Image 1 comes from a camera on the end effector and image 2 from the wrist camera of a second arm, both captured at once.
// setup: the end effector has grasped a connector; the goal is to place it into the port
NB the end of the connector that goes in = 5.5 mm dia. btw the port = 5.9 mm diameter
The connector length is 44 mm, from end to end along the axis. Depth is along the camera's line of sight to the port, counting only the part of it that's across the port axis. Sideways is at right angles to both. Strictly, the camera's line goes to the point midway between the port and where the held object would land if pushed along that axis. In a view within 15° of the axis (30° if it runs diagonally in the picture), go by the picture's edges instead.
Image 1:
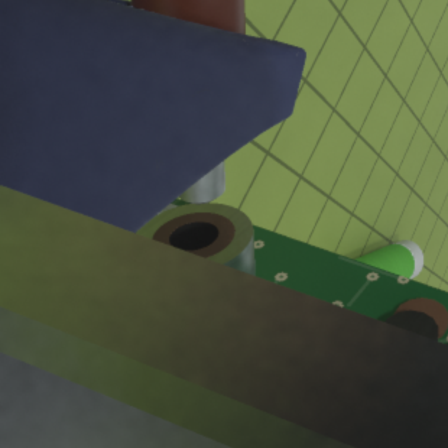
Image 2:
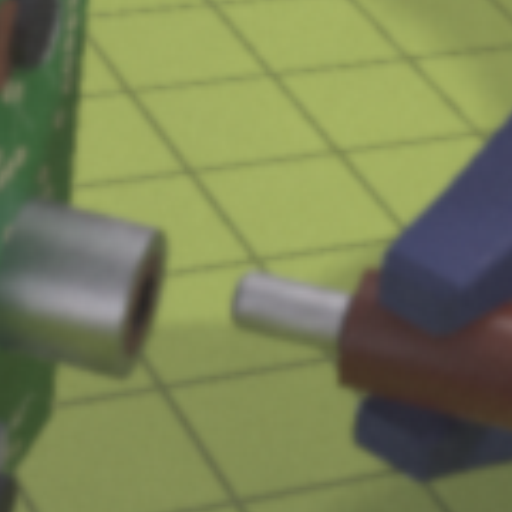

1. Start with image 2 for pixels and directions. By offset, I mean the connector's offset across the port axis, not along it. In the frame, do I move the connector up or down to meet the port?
down
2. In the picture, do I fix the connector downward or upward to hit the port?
Fix it downward in the picture.
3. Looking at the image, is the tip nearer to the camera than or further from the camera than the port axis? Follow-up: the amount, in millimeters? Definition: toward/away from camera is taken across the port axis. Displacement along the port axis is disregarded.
Nearer, 0.7 mm
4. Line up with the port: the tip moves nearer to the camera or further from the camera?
Further
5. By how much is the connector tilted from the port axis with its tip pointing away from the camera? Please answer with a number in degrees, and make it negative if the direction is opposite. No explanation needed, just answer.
+0.5
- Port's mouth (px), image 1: (194, 236)
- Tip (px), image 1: (201, 194)
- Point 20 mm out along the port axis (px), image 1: (182, 103)
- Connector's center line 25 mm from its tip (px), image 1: (190, 10)
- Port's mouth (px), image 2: (142, 304)
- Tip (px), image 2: (236, 297)
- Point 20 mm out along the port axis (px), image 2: (354, 360)
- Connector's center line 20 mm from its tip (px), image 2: (451, 350)
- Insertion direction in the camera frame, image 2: [-0.96, -0.24, 0.16]
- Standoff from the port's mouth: 8.3 mm
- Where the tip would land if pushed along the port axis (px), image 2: (148, 274)
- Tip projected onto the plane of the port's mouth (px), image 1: (205, 247)
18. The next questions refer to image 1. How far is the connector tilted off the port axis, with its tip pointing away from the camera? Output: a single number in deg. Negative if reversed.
+0.6
